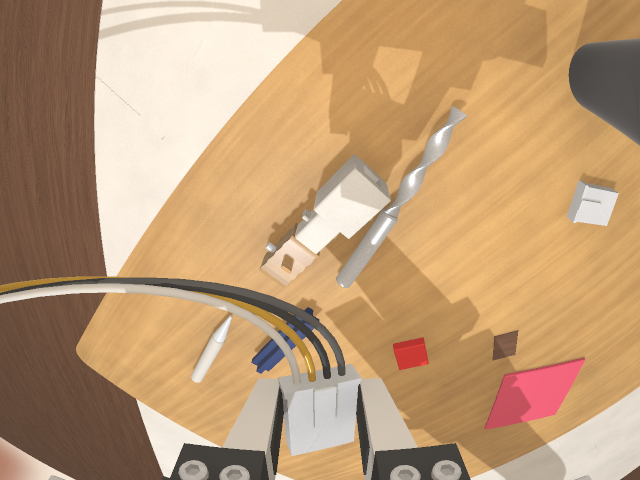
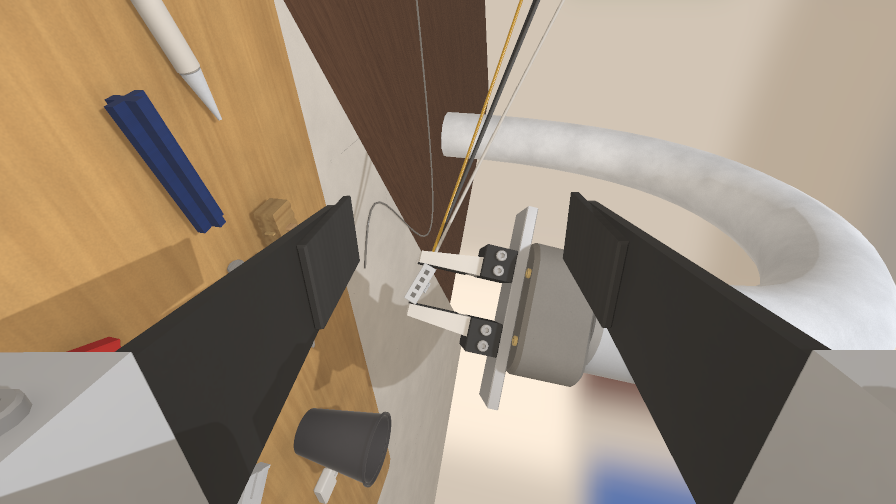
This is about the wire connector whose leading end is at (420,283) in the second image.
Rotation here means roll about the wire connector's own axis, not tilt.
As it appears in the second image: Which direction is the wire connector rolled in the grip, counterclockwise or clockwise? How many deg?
Clockwise, 17.9 deg
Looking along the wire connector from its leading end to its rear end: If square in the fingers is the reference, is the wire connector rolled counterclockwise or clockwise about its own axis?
Clockwise
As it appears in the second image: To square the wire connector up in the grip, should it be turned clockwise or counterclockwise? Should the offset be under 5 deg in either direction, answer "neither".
Counterclockwise
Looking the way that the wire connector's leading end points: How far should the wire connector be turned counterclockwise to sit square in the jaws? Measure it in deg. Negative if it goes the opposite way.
-17.9
